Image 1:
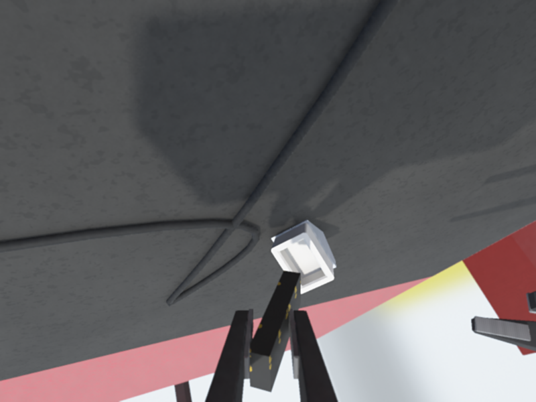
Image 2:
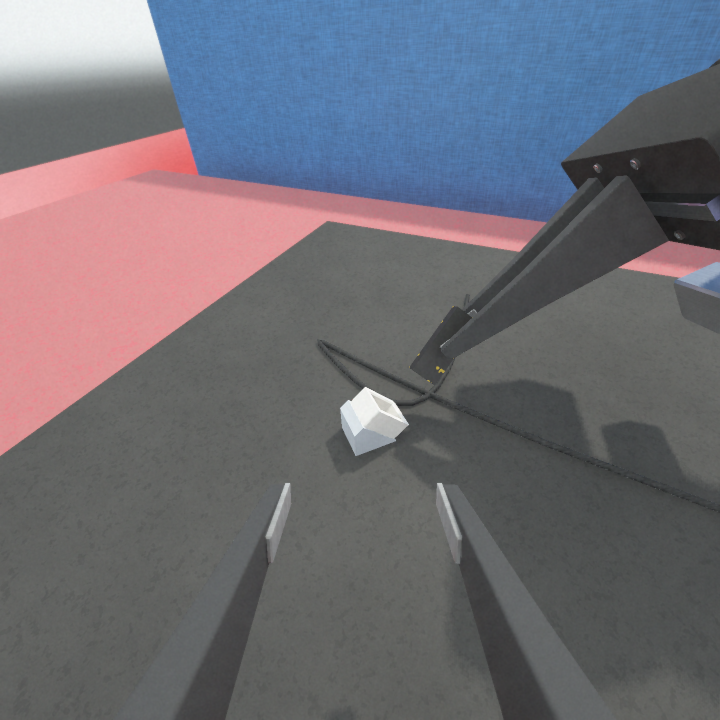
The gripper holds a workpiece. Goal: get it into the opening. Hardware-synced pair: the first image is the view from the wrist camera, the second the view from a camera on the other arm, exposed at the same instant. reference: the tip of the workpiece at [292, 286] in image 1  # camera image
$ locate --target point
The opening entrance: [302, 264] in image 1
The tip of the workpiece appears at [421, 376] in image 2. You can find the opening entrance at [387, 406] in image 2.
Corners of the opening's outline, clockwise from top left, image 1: [279, 252], [303, 240], [325, 276], [301, 287]
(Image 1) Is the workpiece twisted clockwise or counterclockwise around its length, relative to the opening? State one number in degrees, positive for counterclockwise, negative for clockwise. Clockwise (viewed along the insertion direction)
-31.4
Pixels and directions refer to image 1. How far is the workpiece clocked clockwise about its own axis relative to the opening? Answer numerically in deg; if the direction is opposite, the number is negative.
+31.4
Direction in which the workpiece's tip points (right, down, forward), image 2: [-0.57, 0.82, 0.10]
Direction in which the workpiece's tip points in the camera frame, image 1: [0.31, -0.40, 0.86]
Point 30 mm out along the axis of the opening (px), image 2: [421, 371]
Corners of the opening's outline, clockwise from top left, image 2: [370, 392], [393, 403], [403, 419], [380, 408]
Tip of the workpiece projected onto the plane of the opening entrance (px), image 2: [390, 406]
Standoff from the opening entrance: 27.3 mm
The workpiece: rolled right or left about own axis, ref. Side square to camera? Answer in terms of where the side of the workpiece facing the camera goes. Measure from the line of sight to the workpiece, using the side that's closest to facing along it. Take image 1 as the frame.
Left
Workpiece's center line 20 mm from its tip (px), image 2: [441, 349]
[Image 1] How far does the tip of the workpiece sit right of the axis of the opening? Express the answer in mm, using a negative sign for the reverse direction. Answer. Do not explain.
-3.7
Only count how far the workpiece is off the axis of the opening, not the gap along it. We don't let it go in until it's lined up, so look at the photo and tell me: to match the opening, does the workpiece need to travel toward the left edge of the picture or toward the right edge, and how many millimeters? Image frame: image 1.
Toward the right edge, 3.7 mm
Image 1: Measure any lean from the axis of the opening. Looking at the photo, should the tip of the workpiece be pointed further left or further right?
It should be pointed further left.
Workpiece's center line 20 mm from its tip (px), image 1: [280, 318]
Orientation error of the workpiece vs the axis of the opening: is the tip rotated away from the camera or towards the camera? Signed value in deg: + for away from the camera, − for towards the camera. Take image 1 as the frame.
-7.2
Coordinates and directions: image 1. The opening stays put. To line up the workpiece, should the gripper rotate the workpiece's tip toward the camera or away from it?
Rotate the tip 7.2° away from the camera.
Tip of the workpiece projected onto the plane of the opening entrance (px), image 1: [296, 258]
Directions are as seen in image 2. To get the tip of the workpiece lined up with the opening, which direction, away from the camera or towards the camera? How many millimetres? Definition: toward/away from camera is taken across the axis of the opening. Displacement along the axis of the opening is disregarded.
4.4 mm towards
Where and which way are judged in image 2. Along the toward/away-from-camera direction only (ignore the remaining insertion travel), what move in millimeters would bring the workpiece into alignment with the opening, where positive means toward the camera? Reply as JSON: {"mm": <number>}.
{"mm": 4.4}
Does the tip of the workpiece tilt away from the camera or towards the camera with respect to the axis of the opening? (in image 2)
Towards
